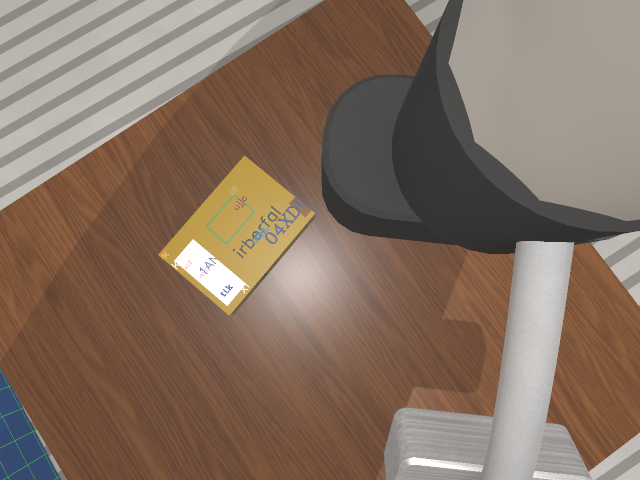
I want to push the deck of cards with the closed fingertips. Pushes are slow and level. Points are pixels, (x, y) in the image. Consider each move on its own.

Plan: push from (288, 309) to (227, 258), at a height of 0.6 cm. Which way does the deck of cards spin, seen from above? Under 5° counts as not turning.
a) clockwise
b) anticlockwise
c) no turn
a

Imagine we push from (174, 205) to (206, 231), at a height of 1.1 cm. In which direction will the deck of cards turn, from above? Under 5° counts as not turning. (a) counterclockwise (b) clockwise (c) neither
a

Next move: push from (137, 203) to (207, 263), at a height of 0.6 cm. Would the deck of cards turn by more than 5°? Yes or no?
Yes
